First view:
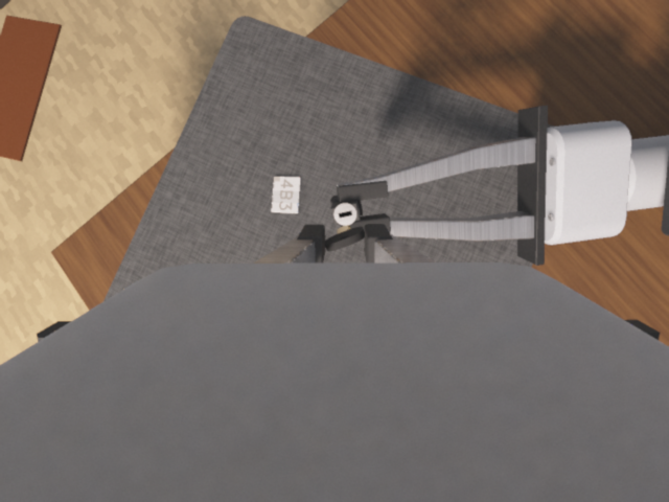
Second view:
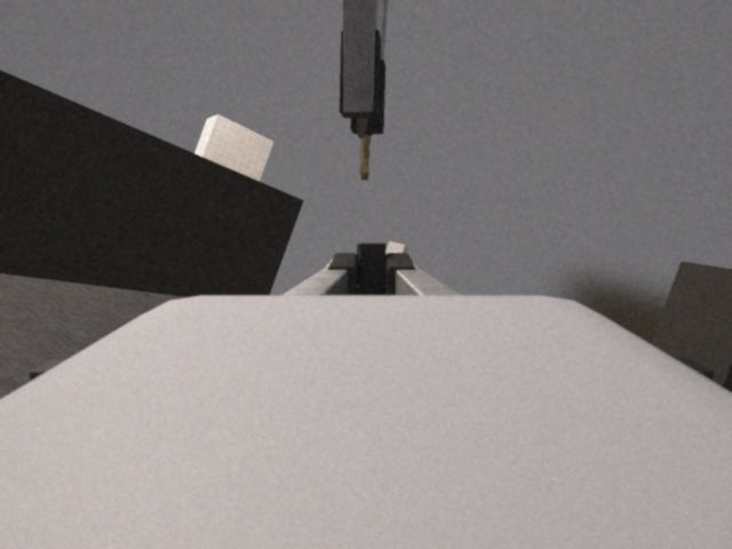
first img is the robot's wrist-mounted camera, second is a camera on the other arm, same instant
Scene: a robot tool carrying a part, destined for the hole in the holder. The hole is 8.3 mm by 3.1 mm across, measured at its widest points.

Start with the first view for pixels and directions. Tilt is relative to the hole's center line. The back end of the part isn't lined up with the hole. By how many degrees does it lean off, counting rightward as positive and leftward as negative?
+2°

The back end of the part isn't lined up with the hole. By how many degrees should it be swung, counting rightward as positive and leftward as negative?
-2°

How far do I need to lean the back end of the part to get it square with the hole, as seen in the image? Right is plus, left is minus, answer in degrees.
-2°

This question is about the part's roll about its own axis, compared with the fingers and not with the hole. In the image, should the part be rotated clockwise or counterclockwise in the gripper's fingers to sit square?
clockwise

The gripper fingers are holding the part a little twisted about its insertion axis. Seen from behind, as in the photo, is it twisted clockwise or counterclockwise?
Counterclockwise

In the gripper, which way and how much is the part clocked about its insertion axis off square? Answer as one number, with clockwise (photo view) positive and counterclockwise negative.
-21°

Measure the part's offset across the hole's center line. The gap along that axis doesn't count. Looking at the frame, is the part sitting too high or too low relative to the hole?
Too low

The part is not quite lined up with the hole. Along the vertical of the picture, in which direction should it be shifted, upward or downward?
Upward

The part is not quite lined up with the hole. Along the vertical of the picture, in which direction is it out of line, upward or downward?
Downward

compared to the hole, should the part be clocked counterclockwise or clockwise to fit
clockwise

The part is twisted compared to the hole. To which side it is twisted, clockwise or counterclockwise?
Counterclockwise

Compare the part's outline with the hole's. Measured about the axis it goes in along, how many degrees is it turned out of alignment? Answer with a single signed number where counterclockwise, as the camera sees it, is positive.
+8 degrees

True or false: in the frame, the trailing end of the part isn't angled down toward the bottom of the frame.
True
